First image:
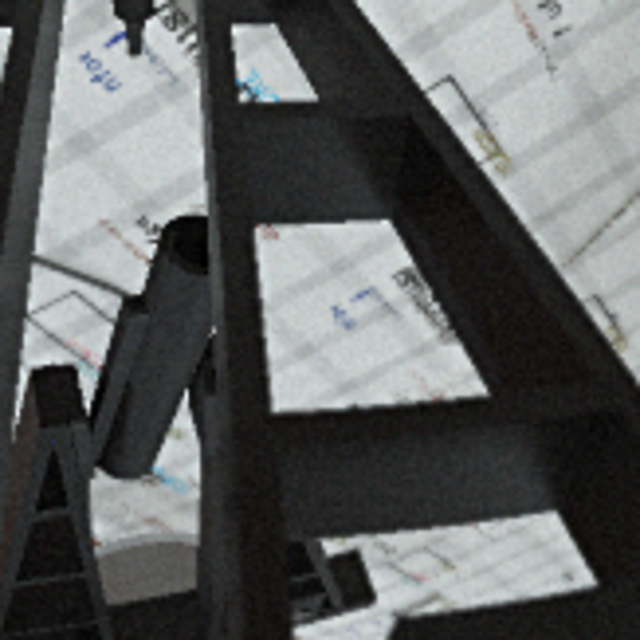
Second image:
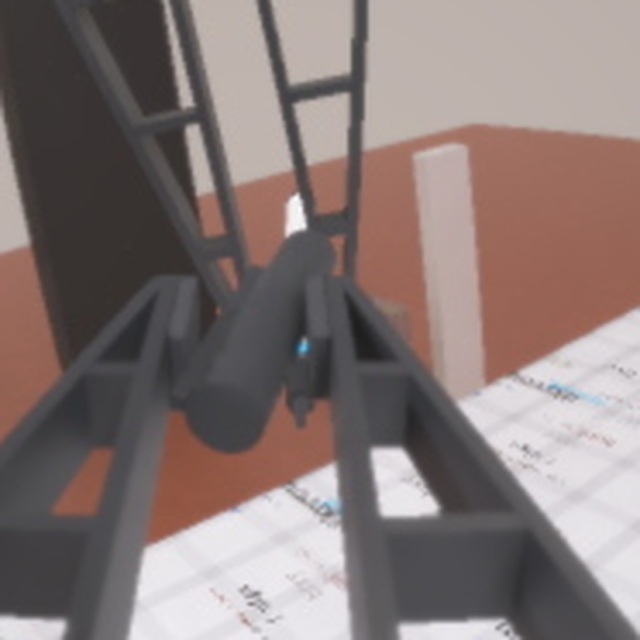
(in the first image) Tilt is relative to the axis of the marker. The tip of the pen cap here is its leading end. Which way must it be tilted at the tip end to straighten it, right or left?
left
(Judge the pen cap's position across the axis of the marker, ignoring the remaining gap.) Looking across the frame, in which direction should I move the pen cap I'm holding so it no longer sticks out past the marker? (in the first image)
To the left.
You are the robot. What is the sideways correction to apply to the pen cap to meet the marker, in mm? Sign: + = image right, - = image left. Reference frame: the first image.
-9 mm
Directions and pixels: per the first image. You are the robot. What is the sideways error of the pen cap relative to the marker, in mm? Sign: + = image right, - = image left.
+9 mm
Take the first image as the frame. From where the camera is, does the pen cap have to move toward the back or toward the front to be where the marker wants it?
back
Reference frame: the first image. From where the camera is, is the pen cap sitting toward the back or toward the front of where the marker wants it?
front
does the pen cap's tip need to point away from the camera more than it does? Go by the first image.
no
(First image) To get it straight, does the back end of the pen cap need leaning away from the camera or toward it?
Away from the camera
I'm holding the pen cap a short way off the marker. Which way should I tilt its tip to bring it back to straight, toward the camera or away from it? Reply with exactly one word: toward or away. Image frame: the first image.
toward
